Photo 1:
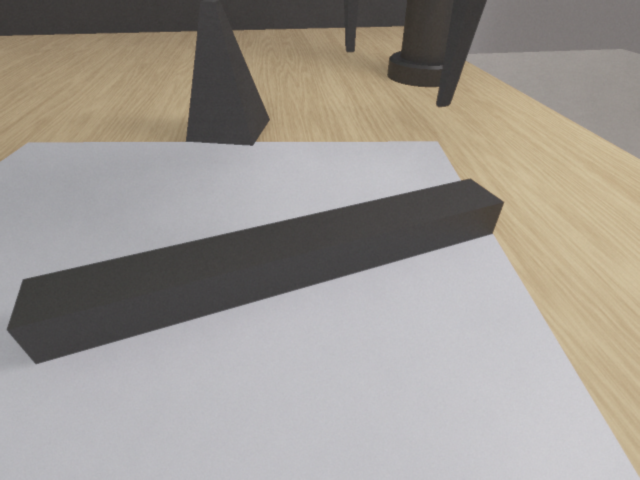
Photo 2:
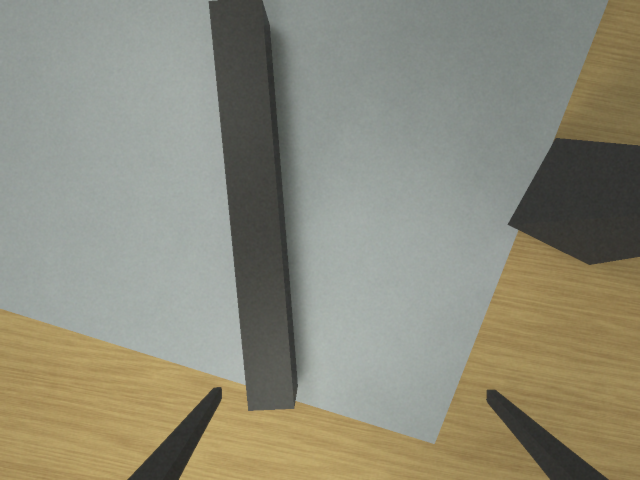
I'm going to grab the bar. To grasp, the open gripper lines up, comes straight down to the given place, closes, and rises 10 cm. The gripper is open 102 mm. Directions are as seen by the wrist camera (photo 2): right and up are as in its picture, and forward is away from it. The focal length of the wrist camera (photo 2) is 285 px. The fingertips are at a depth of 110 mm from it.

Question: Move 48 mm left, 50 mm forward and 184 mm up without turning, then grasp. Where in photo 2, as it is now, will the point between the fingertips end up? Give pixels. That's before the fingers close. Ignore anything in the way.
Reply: (257, 18)

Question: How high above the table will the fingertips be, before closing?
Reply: 10 mm

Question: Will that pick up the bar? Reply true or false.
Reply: true

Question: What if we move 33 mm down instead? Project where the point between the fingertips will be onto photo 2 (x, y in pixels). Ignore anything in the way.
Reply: (352, 478)
